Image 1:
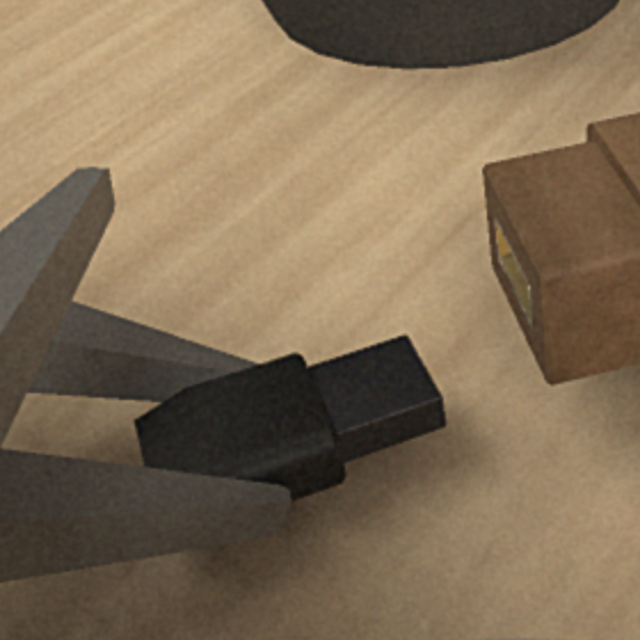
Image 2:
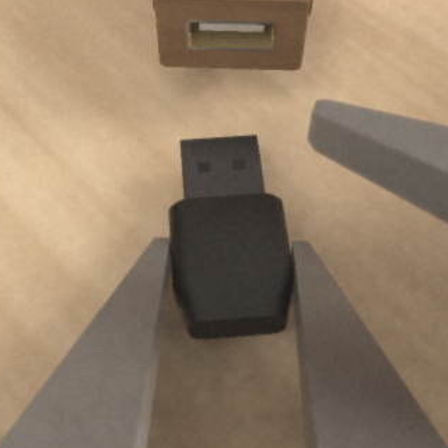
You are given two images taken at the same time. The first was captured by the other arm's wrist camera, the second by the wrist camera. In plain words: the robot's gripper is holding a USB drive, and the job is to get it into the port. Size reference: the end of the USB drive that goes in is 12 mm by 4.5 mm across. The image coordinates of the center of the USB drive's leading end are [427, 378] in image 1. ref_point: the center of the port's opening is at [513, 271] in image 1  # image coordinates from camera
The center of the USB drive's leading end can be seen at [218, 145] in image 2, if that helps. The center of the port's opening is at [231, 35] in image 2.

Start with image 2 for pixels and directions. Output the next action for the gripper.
Tilt the USB drive's back end 6.7 degrees left, pivoting on its leading end. Shift the USB drive 1 mm right and 13 mm closer to the camera. Then push it straight in.
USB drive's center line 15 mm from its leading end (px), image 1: [296, 423]
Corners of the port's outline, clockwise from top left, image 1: [496, 220], [529, 286], [532, 325], [499, 257]
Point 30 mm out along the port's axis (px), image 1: [231, 337]
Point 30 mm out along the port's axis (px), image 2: [225, 202]
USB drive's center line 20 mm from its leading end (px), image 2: [230, 256]
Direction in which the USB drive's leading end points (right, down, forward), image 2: [-0.08, -0.84, 0.54]
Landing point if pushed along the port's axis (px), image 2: [220, 94]
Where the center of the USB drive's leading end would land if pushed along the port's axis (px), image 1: [518, 356]
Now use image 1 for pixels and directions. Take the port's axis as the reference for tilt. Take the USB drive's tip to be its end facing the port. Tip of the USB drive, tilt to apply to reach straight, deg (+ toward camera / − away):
4.8°
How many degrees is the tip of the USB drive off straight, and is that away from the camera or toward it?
4.8°, away from the camera
